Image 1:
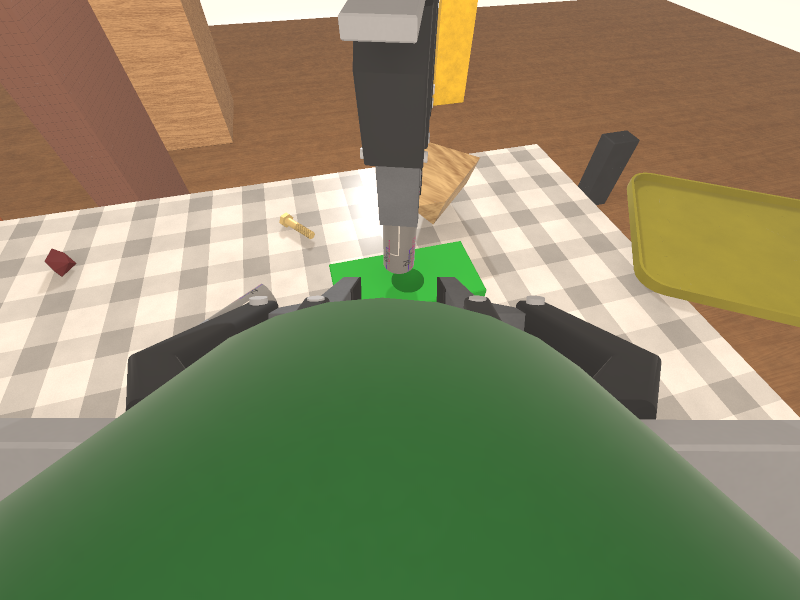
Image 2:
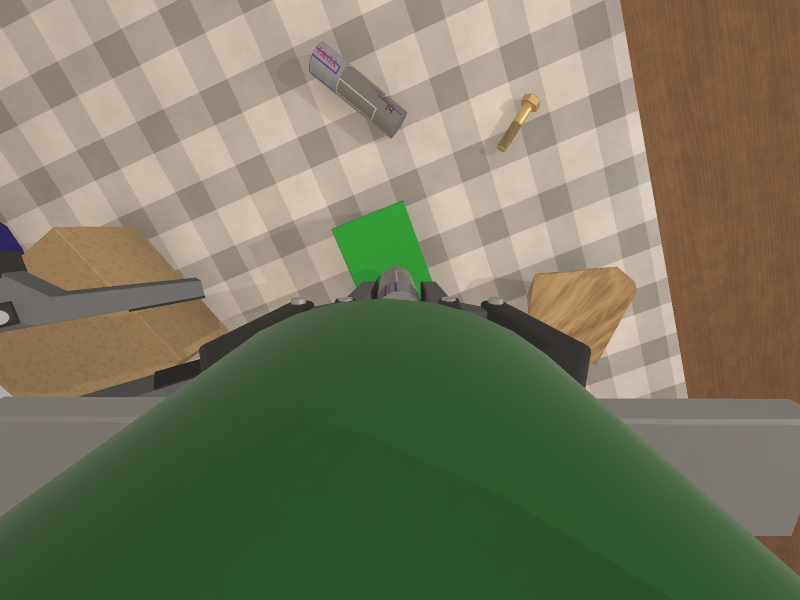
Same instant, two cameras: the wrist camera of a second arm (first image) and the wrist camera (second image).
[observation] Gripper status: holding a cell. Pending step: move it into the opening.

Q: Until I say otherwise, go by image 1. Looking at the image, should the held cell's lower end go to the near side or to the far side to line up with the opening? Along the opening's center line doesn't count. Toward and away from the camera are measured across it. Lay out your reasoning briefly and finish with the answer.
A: Image 1: tip at (398, 263), opening at (407, 279)
Image 2: tip at (396, 282), opening at (390, 289)
Let g be the gap along the axis, d the offset away from image 1's camera, and s the offset to the right in image 1
s ≈ -6.7 mm
In image 1 it looks 11.2 mm out along the axis: 0.66 g + 0.75 d + 0.02 s = 11.2
In image 2 it looks 3.5 mm across the axis (right is positive): 0.98 d + 0.19 s = 3.5
Solving: g = 11.6 mm, d = 4.9 mm
Answer: near side

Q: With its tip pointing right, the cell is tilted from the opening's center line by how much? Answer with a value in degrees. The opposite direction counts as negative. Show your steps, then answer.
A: Tip at (398, 263)
20 mm back along its center line: (399, 241)
If it were straight, that would be at (398, 241)
The difference has a component of 0.5 px right
At about 1.55 px/mm, that's 0.5 / 1.55 = 0.3 mm
Its rear end leans asin(0.3 / 20) = 1° that way, so its tip points left
Answer: -1

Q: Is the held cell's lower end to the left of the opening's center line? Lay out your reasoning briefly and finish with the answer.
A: Tip at (398, 263), opening at (407, 279)
Gap along the axis ≈ 11.8 mm
Pushed straight in, it lands at (398, 274)
Its miss has a component of 9.4 px left
Scale that way ≈ 1.41 px/mm
Offset = 9.4 / 1.41 = 6.7 mm
Answer: yes
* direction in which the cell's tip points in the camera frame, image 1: [-0.03, 0.63, 0.78]
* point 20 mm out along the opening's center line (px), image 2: (389, 295)
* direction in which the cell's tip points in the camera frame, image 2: [-0.03, -0.26, 0.97]
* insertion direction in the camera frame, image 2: [-0.01, -0.25, 0.97]
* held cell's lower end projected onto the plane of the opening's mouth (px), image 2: (396, 279)

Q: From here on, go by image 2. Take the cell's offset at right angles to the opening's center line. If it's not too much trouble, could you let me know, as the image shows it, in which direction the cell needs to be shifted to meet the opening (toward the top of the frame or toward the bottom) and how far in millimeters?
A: Toward the bottom of the frame, 7.0 mm
